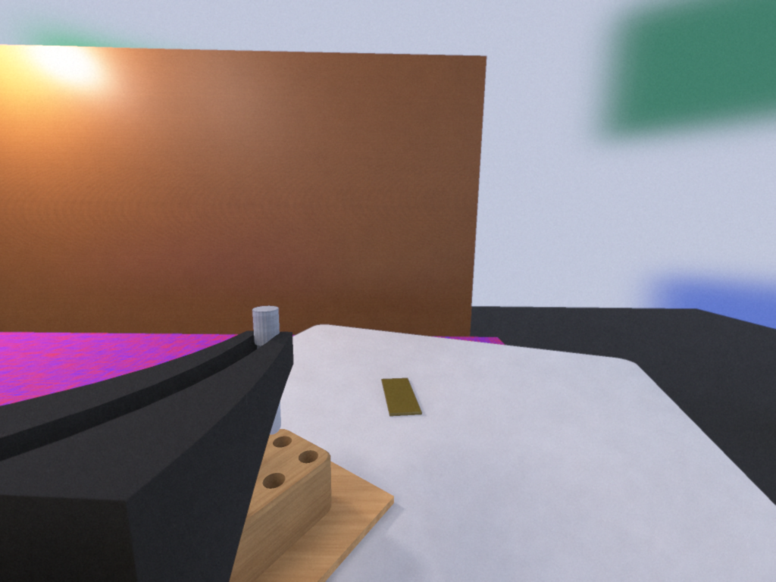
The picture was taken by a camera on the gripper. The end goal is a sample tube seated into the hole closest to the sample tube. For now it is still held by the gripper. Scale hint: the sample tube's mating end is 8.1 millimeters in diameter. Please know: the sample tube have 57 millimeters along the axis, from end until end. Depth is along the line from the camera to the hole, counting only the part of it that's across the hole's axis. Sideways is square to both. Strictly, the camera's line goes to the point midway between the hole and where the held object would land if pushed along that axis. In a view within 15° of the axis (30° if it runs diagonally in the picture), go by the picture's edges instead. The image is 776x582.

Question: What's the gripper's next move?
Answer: It's lined up and straight, so push it straight in.
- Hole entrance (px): (274, 480)
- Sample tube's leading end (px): (272, 433)
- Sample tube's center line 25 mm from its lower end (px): (269, 380)
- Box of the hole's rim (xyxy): [262, 472, 285, 488]
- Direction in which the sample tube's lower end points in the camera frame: [-0.01, 0.98, 0.18]
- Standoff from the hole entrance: 23.8 mm
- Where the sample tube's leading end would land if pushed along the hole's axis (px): (274, 480)
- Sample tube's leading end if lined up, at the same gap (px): (271, 433)
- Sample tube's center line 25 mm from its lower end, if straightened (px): (269, 380)
